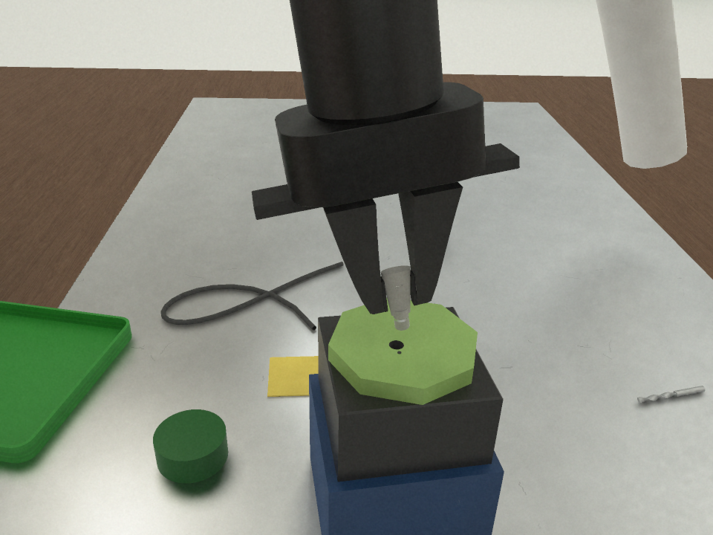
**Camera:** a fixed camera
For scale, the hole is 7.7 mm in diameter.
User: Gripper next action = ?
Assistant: Tilt the gripped object's tail end 9° right, pivoting on its tip. Shift the gripped object 2 mm left and 4 mm away from the camera. Then slide it straight in.
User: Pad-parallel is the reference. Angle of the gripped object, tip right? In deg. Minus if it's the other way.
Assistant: 0
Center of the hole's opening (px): (396, 344)
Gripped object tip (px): (402, 326)
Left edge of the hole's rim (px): (388, 344)
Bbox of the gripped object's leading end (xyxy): [394, 322, 409, 330]
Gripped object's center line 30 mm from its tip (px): (396, 273)
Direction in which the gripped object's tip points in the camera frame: [0.13, 0.88, 0.46]
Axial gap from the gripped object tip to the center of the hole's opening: 14 mm
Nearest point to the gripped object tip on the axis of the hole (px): (398, 321)
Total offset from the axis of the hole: 4 mm
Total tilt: 9°
